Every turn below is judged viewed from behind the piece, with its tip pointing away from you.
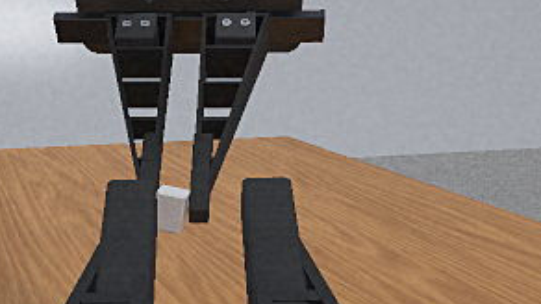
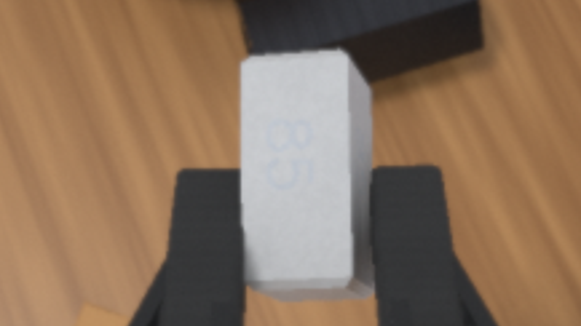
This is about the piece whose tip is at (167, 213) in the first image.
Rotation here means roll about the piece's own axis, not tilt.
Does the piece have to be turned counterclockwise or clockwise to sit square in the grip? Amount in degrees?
Clockwise, 12°
